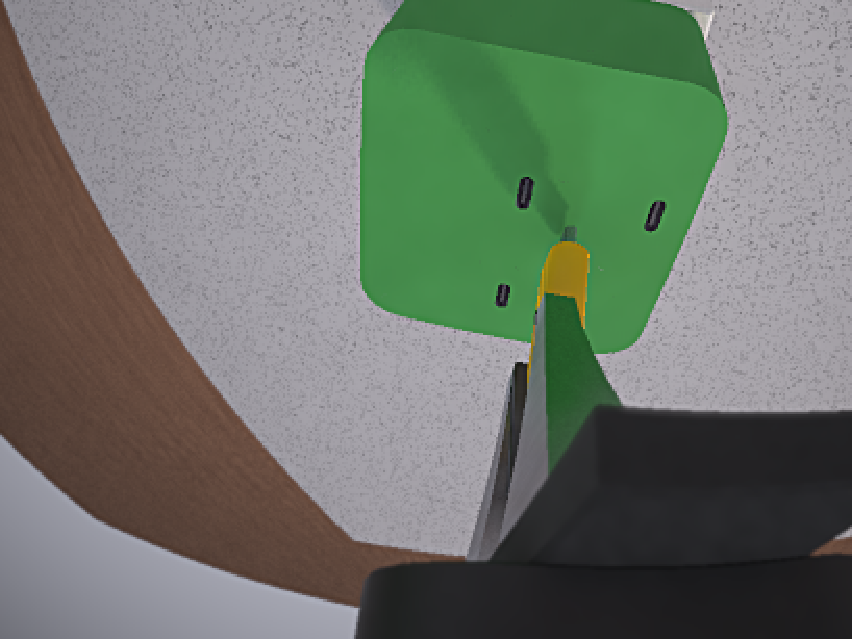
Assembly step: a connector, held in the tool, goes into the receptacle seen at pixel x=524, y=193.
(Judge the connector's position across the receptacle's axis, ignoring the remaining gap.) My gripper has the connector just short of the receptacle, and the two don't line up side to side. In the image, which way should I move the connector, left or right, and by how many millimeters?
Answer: Left, 10 mm

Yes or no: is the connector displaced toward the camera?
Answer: No

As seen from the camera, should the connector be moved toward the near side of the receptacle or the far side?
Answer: near

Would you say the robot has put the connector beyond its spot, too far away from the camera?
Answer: Yes

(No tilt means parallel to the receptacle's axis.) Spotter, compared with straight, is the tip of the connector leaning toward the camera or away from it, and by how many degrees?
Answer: Toward the camera, 5°

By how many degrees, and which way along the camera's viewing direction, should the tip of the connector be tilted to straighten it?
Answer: 5° away from the camera
